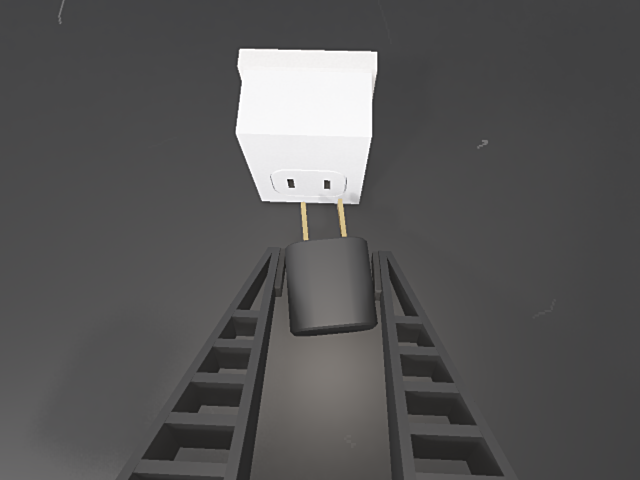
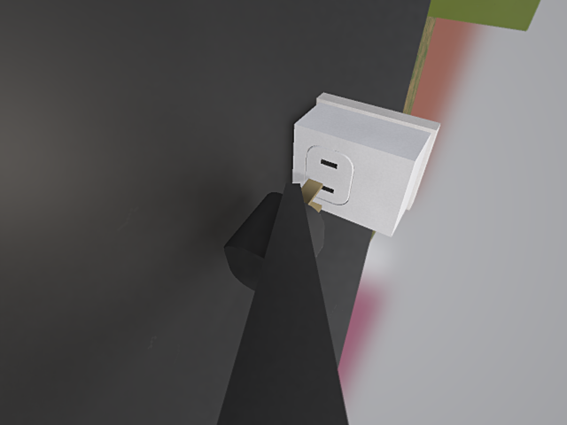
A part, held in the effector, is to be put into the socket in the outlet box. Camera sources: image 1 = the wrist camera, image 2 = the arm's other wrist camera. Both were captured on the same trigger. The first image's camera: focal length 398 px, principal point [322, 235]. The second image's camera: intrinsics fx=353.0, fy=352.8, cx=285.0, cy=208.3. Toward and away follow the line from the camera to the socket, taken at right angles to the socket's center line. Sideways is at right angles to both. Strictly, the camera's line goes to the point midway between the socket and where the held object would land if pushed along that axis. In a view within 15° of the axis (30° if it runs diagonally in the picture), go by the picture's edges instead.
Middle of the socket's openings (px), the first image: [309, 184]
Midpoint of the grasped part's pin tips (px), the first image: [321, 203]
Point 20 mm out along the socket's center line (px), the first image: [306, 238]
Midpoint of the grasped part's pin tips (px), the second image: [316, 192]
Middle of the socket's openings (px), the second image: [327, 176]
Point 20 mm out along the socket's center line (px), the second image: [303, 204]
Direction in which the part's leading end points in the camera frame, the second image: [0.52, -0.67, 0.54]
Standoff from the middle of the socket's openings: 6.4 mm
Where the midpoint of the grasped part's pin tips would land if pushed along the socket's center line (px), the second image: [323, 184]
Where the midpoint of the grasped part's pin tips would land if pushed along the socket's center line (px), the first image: [322, 186]
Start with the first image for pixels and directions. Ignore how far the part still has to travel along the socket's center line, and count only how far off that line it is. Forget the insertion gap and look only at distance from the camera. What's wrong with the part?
Too far from the camera.
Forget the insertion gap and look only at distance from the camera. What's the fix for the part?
Move it toward the camera.
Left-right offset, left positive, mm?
-4.7 mm
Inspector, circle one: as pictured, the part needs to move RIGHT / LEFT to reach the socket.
Left
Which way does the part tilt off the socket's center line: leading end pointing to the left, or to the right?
Left
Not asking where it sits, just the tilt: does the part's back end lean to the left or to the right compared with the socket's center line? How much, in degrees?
Right, 7°
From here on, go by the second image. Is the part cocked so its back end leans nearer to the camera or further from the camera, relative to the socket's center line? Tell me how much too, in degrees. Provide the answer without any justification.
Further, 7°
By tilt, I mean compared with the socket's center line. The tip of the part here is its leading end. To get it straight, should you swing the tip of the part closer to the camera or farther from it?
farther
